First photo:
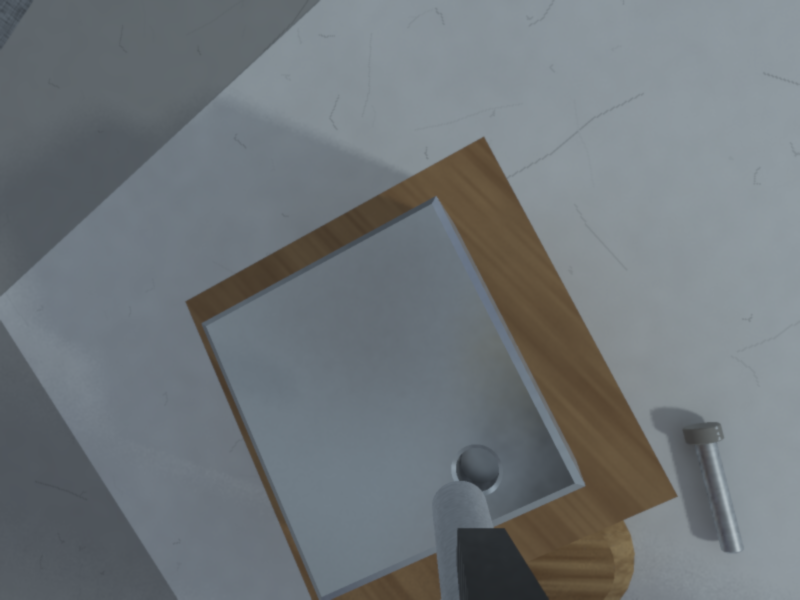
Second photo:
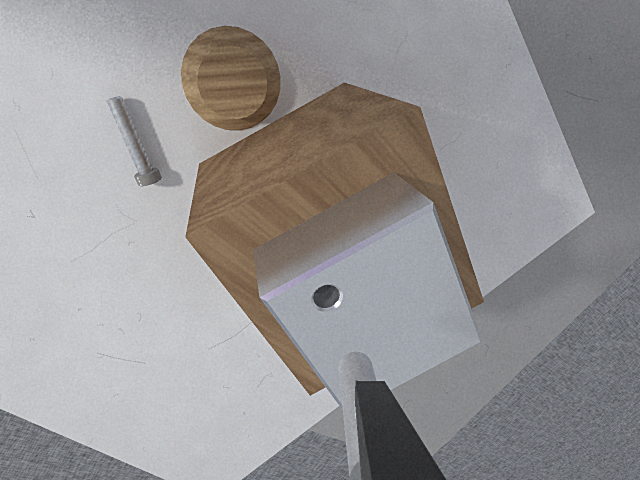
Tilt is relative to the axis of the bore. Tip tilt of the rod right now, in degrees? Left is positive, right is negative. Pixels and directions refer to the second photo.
-6°

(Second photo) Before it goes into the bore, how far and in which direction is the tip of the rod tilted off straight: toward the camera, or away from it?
19° away from the camera

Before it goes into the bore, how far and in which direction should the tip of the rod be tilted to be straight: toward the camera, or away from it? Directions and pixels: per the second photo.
19° toward the camera
